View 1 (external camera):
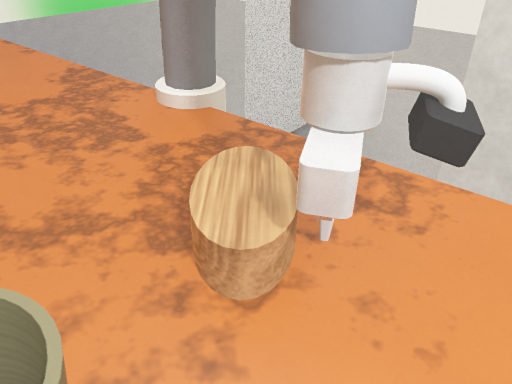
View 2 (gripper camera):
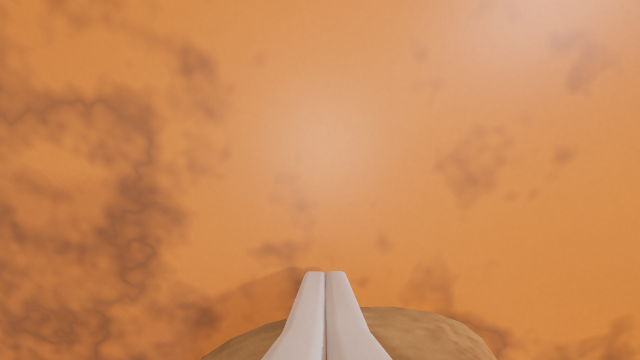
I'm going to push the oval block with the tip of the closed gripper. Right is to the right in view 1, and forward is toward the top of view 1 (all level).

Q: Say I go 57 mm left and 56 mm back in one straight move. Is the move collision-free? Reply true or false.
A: false
